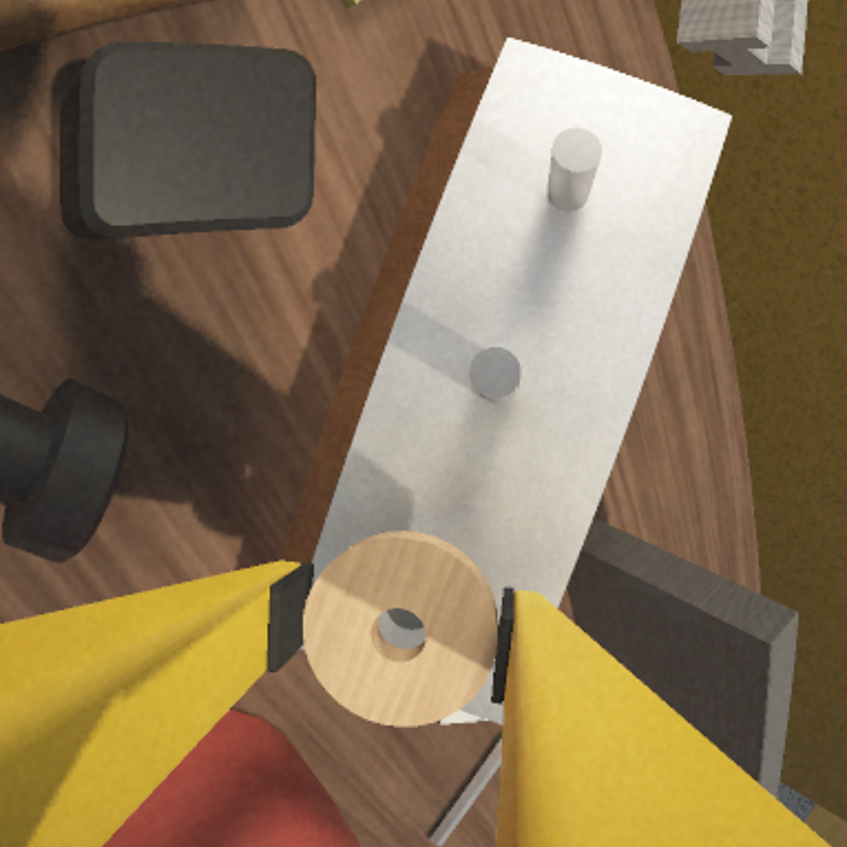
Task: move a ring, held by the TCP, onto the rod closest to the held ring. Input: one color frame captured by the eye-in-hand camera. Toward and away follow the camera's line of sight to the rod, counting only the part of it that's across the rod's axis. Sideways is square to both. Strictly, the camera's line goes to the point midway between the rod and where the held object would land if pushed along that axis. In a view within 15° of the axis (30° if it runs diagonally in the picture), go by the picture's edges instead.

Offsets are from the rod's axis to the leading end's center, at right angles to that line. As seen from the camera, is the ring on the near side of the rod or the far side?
far
